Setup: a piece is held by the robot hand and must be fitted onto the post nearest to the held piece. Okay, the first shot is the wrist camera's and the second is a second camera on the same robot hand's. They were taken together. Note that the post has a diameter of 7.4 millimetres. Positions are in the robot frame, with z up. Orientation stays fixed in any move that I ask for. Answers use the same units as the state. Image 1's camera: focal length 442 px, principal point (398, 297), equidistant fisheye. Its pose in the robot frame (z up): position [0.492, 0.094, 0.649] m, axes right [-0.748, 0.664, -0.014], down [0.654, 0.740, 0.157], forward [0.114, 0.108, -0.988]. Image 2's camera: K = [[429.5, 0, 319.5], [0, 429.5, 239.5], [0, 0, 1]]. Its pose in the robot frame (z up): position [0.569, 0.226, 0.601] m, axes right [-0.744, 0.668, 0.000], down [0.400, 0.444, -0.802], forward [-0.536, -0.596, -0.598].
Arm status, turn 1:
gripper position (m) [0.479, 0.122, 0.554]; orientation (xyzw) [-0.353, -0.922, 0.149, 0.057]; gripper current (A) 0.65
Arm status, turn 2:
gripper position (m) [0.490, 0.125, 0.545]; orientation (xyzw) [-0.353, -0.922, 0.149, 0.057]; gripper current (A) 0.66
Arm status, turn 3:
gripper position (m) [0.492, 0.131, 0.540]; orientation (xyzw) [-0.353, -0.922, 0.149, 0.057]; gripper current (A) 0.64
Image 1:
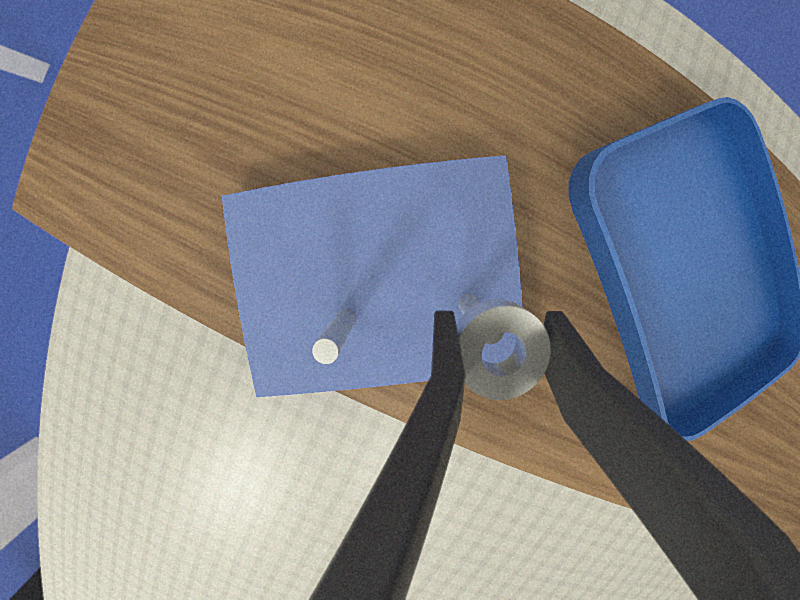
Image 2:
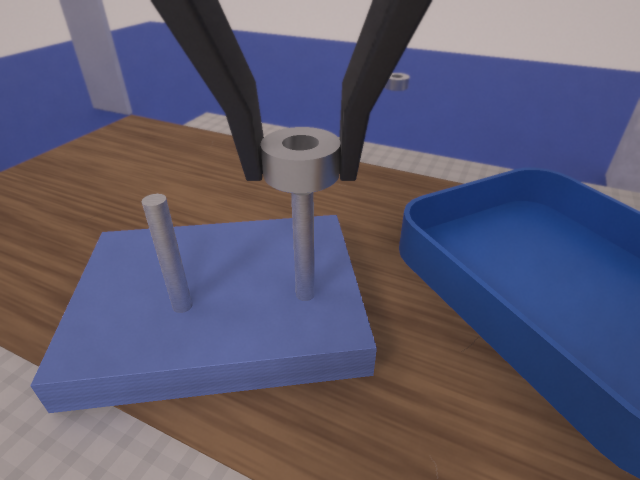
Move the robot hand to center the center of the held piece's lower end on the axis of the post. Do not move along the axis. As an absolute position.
[0.491, 0.130, 0.540]

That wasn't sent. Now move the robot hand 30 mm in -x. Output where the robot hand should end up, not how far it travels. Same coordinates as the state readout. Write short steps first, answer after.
Now at [0.492, 0.131, 0.540]
Move by [-0.030, 0.000, 0.000]
x: 0.492 - 0.030 = 0.462
y: 0.131 + 0.000 = 0.131
z: 0.540 + 0.000 = 0.540
Final answer: [0.462, 0.131, 0.540]

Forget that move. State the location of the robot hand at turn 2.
[0.490, 0.125, 0.545]
